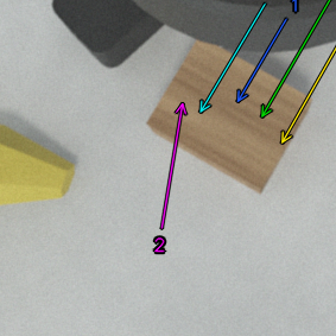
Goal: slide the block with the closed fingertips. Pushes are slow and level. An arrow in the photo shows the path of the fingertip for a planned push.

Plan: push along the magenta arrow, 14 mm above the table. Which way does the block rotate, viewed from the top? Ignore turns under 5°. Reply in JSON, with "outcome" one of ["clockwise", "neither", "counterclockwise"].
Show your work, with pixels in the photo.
The push goes from (161, 228) to (182, 103).
In the photo, it goes mostly up.
The center of mass is at (230, 116).
The push's line passes left of the center of mass.
Pushing up, left of the center of mass, turns it clockwise.
Answer: {"outcome": "clockwise"}
